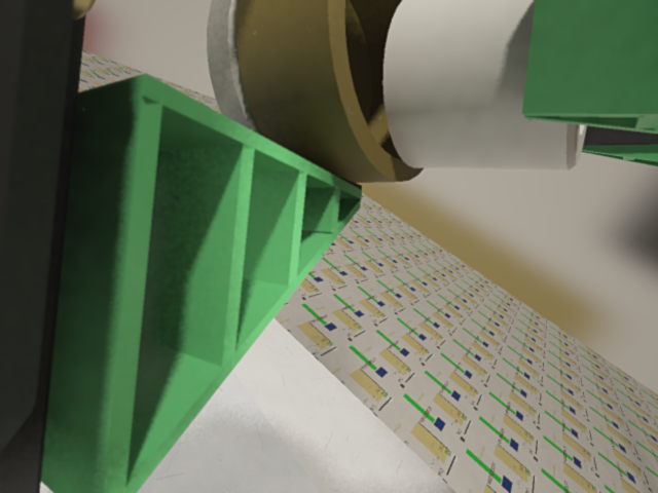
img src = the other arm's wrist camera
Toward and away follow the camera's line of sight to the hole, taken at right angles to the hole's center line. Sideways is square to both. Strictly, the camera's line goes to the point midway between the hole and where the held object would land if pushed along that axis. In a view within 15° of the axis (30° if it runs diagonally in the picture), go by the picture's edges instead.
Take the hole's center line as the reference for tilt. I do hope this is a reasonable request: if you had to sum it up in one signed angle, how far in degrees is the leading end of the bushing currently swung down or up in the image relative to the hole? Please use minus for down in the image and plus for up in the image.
+3°
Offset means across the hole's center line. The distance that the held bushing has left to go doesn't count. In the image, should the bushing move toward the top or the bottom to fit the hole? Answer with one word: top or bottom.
top
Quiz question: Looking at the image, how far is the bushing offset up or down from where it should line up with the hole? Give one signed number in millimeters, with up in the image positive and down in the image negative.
-5.3 mm
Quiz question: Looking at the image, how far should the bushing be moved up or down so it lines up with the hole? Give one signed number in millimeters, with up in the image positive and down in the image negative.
+5.3 mm
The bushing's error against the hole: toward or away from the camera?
Away
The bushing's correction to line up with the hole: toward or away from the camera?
Toward
